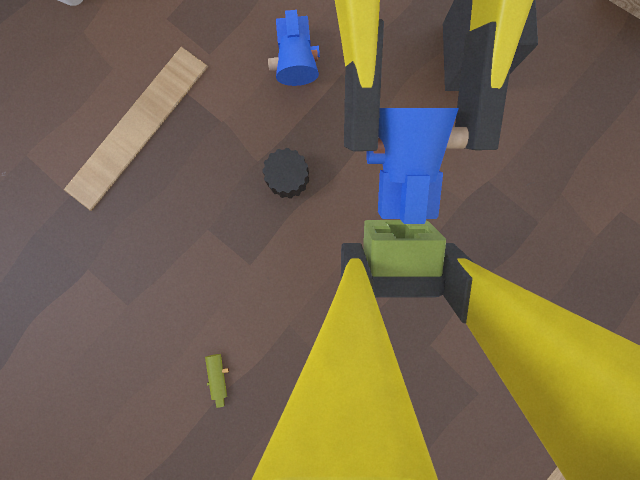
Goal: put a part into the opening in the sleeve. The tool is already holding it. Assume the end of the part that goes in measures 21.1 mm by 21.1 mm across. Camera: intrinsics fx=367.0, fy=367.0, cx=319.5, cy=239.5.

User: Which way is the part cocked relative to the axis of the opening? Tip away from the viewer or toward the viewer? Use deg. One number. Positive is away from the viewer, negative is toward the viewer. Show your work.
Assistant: If it were straight, the part would be seen about 75° from end-on
It's seen about 75° from end-on
Its tail end leans 75 - 75 = 0°
So: 0
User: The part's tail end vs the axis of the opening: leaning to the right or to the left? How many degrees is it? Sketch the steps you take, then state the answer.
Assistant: Tip at (407, 216)
30 mm back along its center line: (413, 133)
If it were straight, that would be at (413, 133)
The difference has a component of 0.0 px to the right
At about 2.93 px/mm, that's 0.0 / 2.93 = 0.0 mm
Its tail end leans asin(0.0 / 30) = 0° that way
So: 0 degrees
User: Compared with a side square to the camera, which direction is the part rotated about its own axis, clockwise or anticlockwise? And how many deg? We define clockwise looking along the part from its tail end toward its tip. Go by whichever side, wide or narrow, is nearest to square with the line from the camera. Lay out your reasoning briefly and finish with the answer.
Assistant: Across its tip, its midline runs from (380, 216) to (433, 216)
Square to the camera, that would run from (380, 214) to (434, 218)
So it's rolled about 15° anticlockwise
So: Anticlockwise, 15 degrees
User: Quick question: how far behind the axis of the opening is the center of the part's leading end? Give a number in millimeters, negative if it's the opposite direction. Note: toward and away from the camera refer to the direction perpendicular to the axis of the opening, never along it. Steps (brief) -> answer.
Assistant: Tip at (407, 216), opening at (402, 229)
Gap along the axis ≈ 9.1 mm
Pushed straight in, it lands at (405, 239)
Its miss has a component of 9.4 px toward the viewer
Scale that way ≈ 0.75 px/mm
Offset = 9.4 / 0.75 = 12.5 mm
So: -12.5
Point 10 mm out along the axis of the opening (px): (403, 206)
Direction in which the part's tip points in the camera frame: [0.00, 0.95, 0.33]
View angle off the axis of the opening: 73 degrees
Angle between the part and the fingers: 0 degrees
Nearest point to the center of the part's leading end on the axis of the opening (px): (403, 208)
